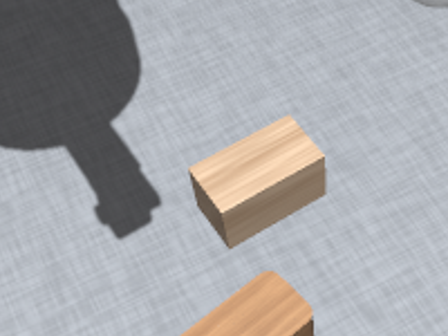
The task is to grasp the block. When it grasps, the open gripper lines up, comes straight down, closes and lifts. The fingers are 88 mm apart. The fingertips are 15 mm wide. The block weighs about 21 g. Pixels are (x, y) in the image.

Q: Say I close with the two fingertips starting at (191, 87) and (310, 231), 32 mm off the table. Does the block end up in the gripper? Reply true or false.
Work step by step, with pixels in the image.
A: Way in: clear.
Between the pads: nothing. They close 5 mm short of it.
Answer: false
